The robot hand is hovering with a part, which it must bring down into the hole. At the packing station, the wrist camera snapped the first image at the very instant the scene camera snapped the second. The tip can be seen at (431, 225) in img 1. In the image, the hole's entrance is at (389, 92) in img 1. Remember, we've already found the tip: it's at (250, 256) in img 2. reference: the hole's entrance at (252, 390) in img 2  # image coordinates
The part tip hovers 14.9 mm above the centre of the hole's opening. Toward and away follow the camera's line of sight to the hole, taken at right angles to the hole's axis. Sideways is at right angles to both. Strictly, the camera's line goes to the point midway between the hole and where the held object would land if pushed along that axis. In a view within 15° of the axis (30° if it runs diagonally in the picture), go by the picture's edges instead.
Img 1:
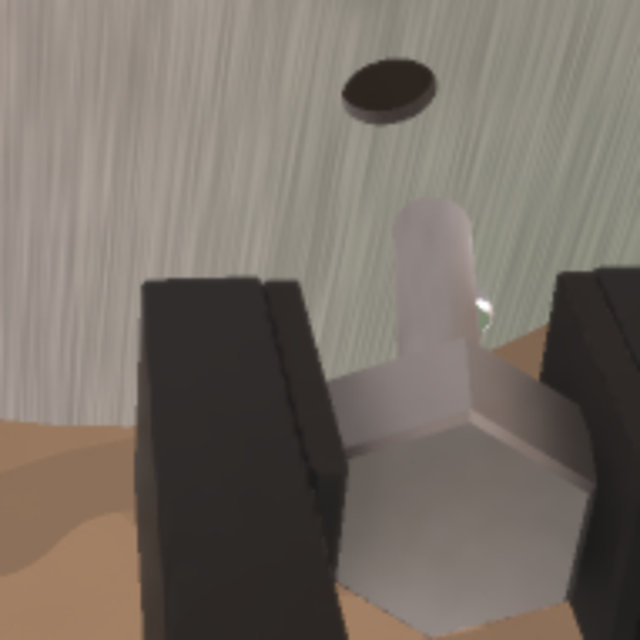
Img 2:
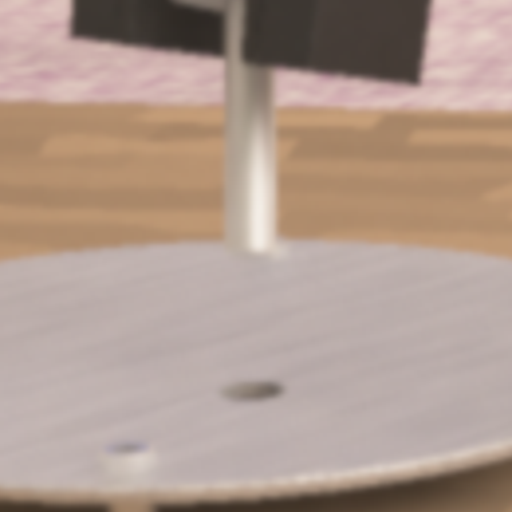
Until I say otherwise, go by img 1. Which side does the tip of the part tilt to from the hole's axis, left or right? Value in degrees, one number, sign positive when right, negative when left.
+5
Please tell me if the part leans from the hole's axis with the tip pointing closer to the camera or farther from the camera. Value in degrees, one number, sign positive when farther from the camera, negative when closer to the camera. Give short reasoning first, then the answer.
If it were straight, the part would be seen about 50° from end-on
It's seen about 32° from end-on
Its rear end leans 50 - 32 = 18° closer to the camera, so its tip points farther from the camera
=> +18
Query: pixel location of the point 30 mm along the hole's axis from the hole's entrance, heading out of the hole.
(461, 391)
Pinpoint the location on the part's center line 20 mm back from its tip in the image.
(440, 383)
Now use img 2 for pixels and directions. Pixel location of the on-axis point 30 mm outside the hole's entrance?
(232, 114)
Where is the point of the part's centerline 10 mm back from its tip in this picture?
(250, 162)
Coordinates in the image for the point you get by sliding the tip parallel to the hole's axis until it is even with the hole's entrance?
(259, 390)
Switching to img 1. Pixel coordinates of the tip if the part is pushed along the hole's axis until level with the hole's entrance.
(397, 86)
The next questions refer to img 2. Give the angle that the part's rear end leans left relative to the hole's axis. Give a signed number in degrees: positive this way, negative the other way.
-4
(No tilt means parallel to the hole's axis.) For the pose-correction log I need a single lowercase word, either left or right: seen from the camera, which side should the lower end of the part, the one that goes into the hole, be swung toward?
right
